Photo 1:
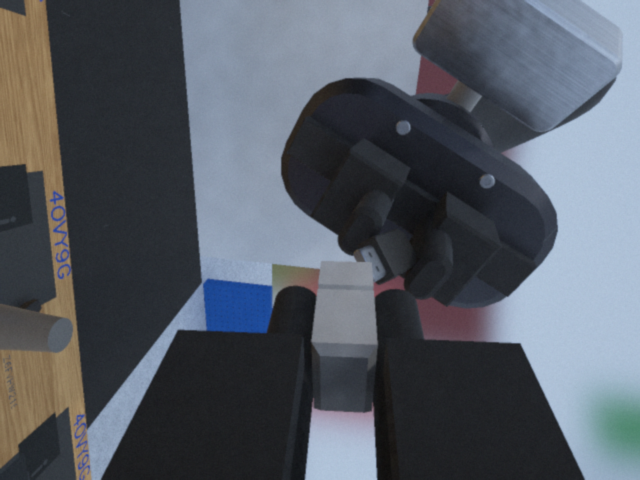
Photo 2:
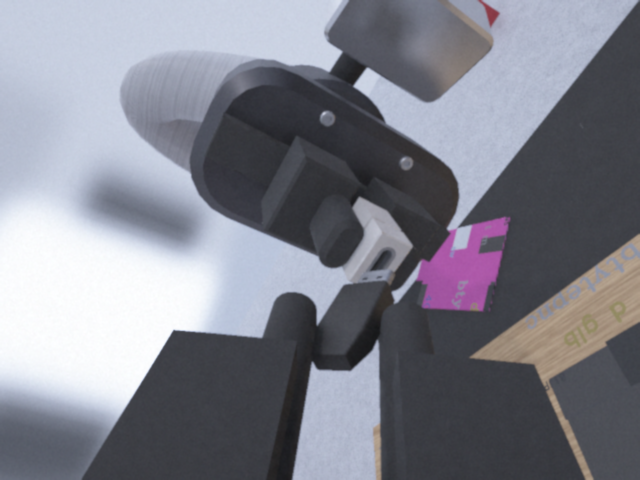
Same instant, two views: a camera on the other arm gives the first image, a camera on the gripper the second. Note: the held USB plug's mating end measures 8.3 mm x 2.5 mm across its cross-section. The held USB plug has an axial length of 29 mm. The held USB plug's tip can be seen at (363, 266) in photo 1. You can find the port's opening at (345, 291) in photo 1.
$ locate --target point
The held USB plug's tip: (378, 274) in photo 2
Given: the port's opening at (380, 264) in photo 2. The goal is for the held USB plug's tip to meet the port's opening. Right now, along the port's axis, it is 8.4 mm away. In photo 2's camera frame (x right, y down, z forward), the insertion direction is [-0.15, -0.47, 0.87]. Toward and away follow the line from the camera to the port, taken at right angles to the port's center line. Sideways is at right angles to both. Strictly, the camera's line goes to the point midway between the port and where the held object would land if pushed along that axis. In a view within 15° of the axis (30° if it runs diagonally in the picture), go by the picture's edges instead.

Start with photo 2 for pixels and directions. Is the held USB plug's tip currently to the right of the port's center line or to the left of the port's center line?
Left
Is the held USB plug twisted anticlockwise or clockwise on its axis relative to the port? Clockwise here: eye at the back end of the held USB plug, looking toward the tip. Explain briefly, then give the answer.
Across its tip, its midline runs from (362, 276) to (394, 272)
Matched to the port, that would run from (369, 284) to (388, 264)
So it's rolled about 36° clockwise
Final answer: Clockwise
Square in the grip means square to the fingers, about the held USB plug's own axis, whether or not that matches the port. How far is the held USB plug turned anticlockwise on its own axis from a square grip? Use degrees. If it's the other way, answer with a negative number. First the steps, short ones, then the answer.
Across its tip, its midline runs from (362, 276) to (394, 272)
Square in the fingers, that would run from (361, 270) to (395, 279)
So it's rolled about 25° anticlockwise
Final answer: 25
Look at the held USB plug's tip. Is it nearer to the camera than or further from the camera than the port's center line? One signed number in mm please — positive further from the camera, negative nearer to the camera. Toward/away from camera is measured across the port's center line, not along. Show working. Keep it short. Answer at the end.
Photo 2: tip at (378, 274), port at (380, 264)
Photo 1: tip at (363, 266), port at (345, 291)
Let g be the gap along the axis, d the offset away from photo 2's camera, and s the offset to the right in photo 2
s ≈ -1.6 mm
In photo 2 it looks 1.9 mm out along the axis: 0.59 g + 0.81 d + 0.01 s = 1.9
In photo 1 it looks 5.7 mm out along the axis: 0.62 g - 0.42 d + 0.66 s = 5.7
Solving: g = 8.4 mm, d = -3.7 mm
Final answer: -3.7
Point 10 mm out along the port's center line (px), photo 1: (346, 264)
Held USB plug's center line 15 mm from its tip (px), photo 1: (387, 255)
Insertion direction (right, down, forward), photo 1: [-0.07, 0.52, -0.85]
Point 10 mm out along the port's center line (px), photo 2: (392, 286)
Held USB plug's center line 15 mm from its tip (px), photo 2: (356, 314)
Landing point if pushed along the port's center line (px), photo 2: (369, 256)
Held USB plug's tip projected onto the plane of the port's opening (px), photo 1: (364, 290)
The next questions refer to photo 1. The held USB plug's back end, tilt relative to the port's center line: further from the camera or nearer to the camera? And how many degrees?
23 degrees further
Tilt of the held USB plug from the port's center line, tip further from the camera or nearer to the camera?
Nearer
